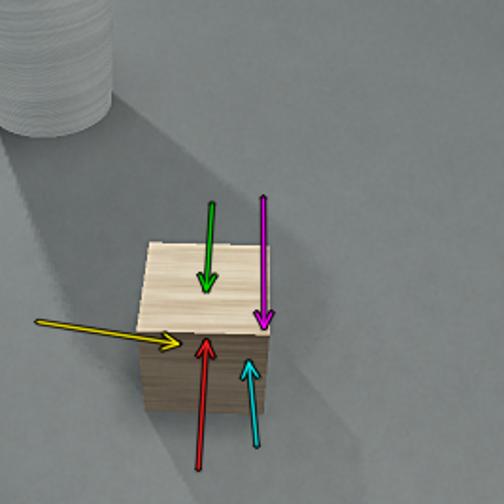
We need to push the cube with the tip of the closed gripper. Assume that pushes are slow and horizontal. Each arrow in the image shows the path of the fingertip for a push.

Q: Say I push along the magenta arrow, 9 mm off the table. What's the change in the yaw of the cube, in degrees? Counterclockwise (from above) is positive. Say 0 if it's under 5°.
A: -41
